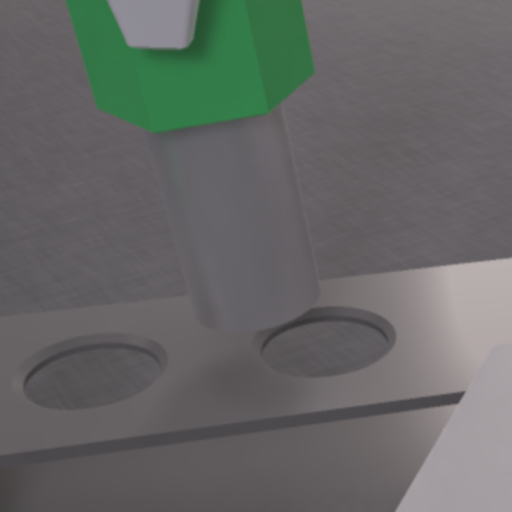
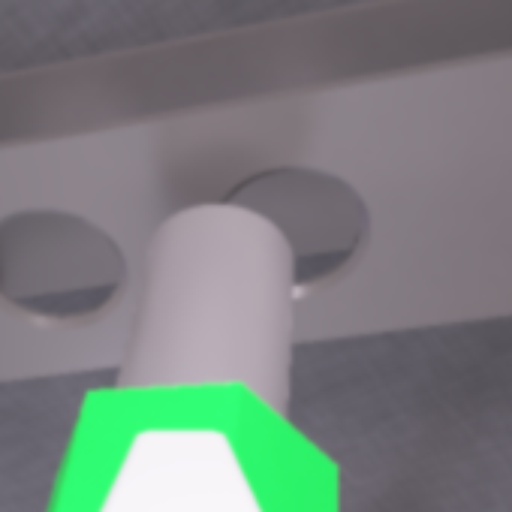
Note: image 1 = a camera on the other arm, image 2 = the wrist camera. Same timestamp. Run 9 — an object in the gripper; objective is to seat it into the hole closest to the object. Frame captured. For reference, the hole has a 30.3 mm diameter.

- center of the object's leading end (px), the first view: (257,299)
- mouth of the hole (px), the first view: (324,340)
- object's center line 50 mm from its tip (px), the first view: (209,97)
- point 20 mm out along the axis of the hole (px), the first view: (316,265)
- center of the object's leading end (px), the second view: (220,264)
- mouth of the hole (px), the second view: (289,236)
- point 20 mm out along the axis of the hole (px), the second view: (295,297)
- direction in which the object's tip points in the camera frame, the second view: [0.12, -0.69, 0.71]
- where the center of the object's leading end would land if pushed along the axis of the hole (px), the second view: (220,232)
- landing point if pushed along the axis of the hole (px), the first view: (263,340)

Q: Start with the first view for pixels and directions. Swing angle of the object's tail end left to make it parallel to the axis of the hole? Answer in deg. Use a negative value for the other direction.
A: -5

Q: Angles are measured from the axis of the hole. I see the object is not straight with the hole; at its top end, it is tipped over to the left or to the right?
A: It is tipped to the left.

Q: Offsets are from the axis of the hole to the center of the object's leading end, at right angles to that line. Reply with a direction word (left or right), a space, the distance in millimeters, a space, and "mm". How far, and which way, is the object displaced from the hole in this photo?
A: left 14.3 mm

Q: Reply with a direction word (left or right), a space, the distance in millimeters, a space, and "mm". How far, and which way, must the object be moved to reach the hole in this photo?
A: right 14.3 mm

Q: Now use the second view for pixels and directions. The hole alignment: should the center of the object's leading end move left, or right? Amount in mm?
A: right, 14.5 mm

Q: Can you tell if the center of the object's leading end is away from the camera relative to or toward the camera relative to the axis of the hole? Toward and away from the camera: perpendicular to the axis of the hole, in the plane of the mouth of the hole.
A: toward

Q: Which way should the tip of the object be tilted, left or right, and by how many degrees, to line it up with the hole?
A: Left, 5 degrees

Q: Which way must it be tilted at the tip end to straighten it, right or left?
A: left
